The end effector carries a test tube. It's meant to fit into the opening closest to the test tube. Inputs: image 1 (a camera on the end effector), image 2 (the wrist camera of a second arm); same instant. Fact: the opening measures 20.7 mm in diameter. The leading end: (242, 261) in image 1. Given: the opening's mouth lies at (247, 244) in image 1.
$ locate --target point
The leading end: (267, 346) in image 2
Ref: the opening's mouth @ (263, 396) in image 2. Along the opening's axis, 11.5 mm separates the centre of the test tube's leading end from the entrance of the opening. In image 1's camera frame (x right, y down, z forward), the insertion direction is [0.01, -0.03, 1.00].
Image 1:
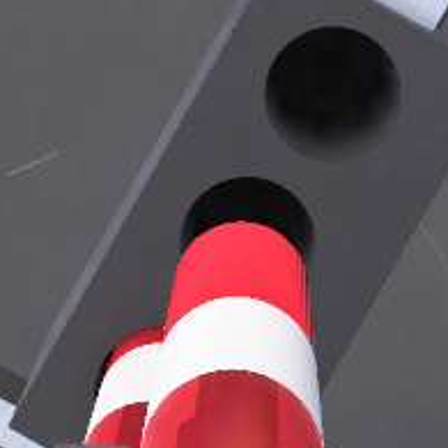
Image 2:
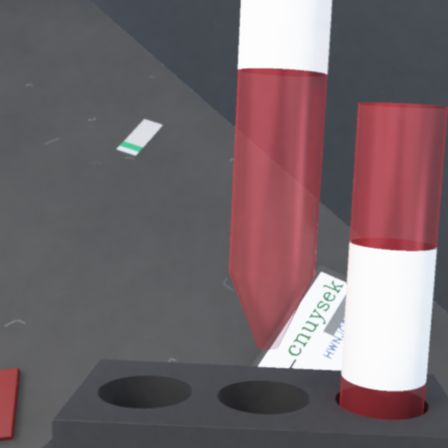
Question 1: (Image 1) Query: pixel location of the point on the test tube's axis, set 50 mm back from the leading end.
(237, 355)

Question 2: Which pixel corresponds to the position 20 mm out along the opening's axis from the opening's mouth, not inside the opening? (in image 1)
(246, 274)

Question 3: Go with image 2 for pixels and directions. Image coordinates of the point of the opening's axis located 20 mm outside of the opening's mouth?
(268, 308)

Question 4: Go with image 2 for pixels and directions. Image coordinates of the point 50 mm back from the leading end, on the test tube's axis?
(280, 116)

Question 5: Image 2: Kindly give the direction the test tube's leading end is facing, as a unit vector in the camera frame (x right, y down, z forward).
[-0.06, 0.99, 0.13]

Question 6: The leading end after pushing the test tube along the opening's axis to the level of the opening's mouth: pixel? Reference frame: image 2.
(265, 397)

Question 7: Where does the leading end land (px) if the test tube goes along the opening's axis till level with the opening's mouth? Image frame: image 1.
(243, 245)

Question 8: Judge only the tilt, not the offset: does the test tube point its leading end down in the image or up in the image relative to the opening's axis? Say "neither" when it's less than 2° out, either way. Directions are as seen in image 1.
neither

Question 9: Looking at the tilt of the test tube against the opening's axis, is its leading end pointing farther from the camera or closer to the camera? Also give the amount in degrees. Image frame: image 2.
0°
